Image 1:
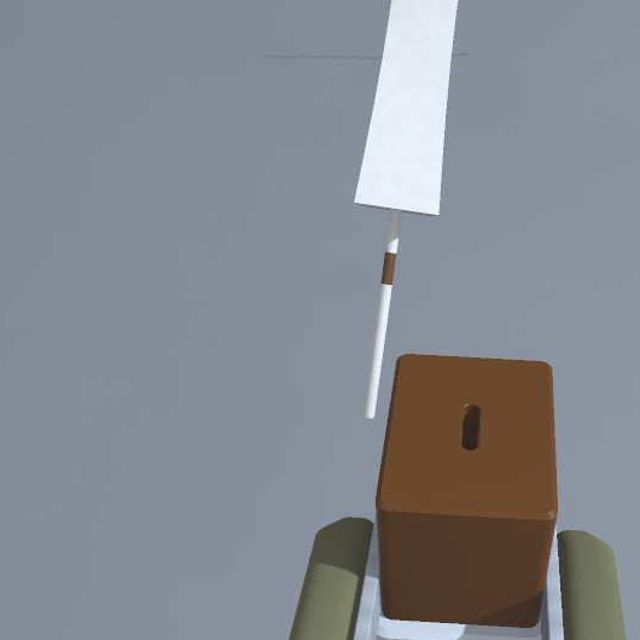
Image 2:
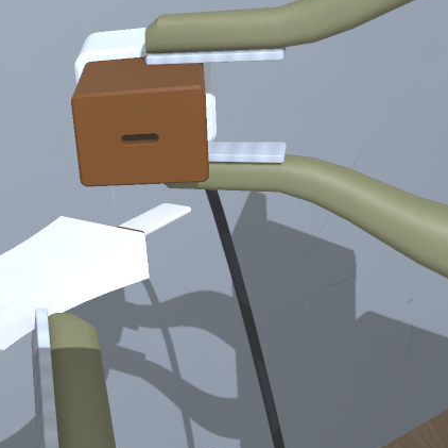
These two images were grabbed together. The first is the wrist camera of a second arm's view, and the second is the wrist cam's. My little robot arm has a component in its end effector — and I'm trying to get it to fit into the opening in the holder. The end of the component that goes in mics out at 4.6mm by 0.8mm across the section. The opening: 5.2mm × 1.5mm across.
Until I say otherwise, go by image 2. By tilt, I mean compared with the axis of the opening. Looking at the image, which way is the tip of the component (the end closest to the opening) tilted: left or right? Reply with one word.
right

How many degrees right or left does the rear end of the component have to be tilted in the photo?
35° right.

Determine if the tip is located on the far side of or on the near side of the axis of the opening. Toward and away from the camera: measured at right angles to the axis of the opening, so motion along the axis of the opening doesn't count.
far side

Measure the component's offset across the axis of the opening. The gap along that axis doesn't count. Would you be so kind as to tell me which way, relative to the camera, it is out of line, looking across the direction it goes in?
Away from the camera

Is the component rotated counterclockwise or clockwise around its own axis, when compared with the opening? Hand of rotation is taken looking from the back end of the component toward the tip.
counterclockwise

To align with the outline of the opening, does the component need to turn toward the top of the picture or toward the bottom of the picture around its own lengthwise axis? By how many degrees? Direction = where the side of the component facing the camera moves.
4° down
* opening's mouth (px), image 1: x=470, y=426
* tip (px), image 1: x=369, y=411
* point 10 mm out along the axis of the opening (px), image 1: x=475, y=336
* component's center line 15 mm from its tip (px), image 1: x=396, y=211
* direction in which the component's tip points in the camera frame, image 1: [-0.15, 0.98, 0.15]
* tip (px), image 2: x=177, y=207
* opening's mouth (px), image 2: x=139, y=139
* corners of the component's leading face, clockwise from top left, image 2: x=163, y=202, x=191, y=206, x=191, y=212, x=163, y=208
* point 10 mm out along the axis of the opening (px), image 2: x=135, y=169
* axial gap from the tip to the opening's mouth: 5.9 mm
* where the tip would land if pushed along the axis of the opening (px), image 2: x=177, y=188
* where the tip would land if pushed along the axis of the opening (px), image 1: x=372, y=463

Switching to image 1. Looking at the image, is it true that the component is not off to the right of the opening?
Yes

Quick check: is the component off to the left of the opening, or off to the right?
It's off to the left.
